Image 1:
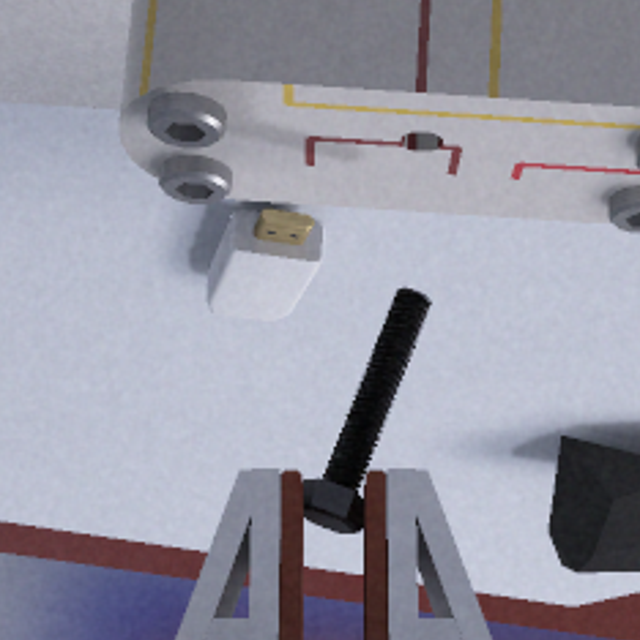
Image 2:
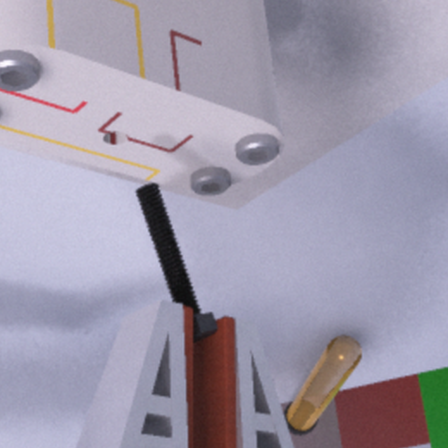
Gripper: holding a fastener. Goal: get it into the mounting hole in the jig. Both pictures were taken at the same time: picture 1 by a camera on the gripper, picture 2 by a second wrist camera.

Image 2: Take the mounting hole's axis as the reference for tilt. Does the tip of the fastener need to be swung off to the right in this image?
Yes.
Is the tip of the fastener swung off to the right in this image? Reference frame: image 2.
No.
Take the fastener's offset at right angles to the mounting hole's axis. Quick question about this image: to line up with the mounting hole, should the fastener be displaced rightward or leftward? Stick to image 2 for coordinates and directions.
It should be displaced leftward.
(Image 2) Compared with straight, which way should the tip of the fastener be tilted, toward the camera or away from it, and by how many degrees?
Away from the camera, 11°
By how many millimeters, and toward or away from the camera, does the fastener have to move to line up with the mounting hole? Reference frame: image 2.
5.0 mm away from the camera.
